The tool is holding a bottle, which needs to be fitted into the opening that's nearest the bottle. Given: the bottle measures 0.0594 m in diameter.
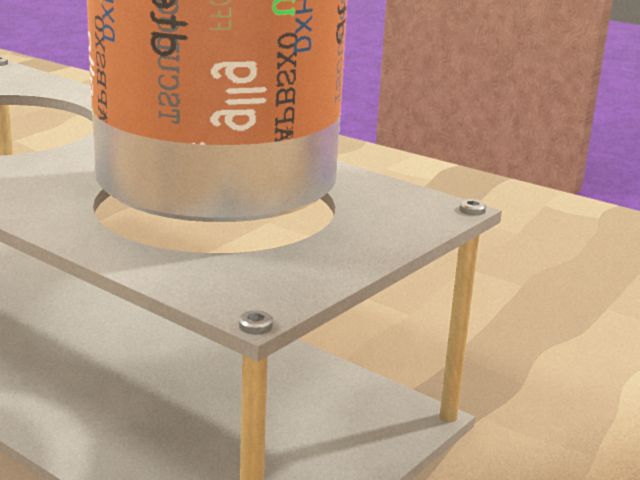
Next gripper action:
It's lined up and straight, so slide it straight in.
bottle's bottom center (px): [217, 178]
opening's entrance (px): [215, 202]
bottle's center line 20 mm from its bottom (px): [217, 100]
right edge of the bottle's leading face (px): [327, 180]
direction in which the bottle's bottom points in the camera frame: [-0.05, 0.91, 0.41]
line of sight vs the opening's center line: 68°
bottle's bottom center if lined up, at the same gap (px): [215, 178]
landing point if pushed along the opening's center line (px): [217, 203]
